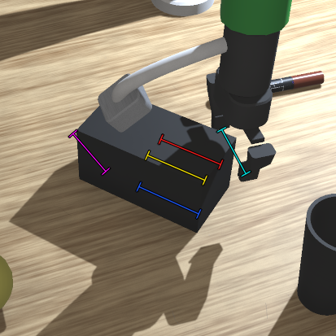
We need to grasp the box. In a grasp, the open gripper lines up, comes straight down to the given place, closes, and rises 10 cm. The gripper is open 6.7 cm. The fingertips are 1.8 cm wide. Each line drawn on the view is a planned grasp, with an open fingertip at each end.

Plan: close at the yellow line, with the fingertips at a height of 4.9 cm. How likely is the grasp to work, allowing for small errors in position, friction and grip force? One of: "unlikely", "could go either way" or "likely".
unlikely
